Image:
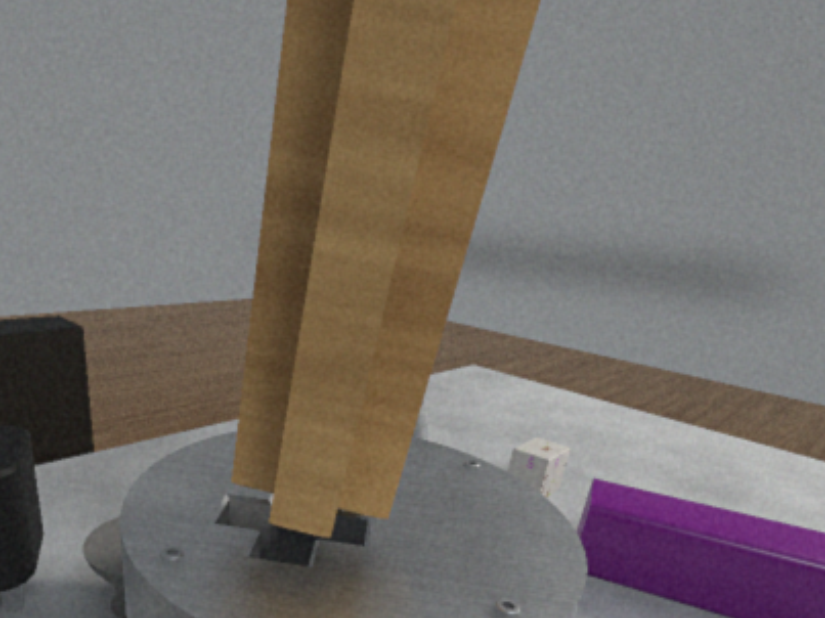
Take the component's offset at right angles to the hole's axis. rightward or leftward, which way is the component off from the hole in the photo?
rightward

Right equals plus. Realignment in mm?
-4.1 mm

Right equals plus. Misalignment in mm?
4.1 mm

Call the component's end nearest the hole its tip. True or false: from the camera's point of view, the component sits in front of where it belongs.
True

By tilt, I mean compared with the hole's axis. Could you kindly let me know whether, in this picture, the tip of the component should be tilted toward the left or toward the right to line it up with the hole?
The tip should be tilted toward the right.

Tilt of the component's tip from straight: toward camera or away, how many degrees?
Away, 6°

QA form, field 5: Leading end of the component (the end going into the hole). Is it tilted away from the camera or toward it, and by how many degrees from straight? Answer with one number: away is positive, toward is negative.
6°

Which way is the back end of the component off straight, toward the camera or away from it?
Toward the camera, by 6°.
